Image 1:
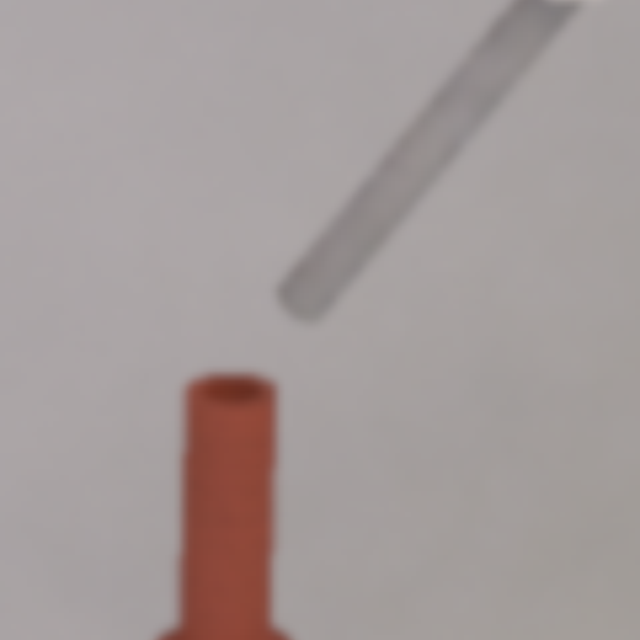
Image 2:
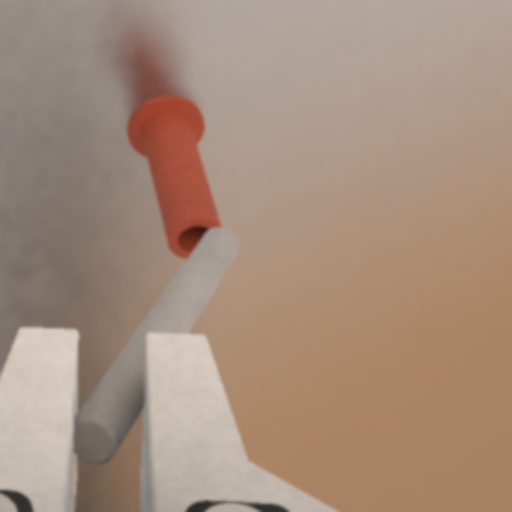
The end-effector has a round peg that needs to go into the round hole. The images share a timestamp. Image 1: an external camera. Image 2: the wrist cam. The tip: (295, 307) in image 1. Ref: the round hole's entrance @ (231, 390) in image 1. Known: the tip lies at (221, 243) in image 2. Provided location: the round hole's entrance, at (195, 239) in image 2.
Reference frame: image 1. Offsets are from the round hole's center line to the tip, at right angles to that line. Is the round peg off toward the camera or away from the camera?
toward the camera

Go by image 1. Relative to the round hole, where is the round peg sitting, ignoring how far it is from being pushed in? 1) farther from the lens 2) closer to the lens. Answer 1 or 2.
2

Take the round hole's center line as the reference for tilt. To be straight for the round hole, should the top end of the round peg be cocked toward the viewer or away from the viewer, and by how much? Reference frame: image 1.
Away from the viewer, 6°

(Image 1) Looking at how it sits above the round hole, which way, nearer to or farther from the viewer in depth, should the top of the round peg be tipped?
Away from the viewer

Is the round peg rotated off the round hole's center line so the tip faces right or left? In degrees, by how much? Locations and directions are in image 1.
34 degrees left
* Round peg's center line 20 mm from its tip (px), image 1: (449, 120)
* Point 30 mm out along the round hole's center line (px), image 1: (241, 35)
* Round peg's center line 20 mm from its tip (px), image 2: (176, 312)
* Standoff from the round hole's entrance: 10.7 mm
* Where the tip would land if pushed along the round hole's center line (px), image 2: (203, 182)
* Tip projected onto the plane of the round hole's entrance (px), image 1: (291, 434)

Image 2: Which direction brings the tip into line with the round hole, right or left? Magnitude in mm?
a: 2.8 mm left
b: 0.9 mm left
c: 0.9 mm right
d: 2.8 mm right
a

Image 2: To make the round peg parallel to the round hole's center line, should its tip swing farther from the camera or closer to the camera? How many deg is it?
30 degrees closer

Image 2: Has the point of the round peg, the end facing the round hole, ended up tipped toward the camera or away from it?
Away from it
